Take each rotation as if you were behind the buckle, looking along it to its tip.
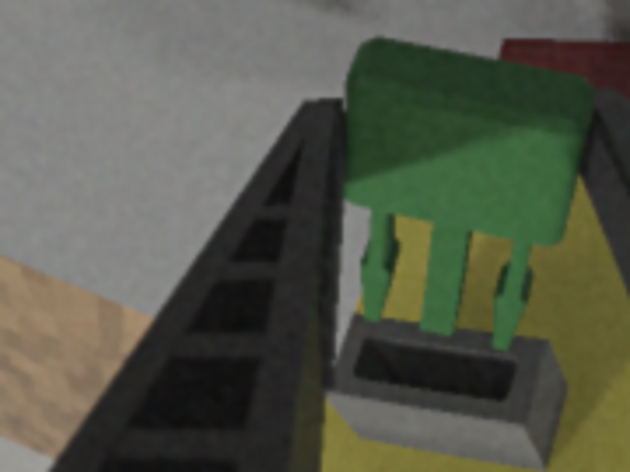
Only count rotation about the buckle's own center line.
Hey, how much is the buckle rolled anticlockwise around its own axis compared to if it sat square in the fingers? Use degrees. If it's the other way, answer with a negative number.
-16

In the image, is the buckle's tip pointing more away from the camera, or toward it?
away

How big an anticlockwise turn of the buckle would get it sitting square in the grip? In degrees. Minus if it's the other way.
16
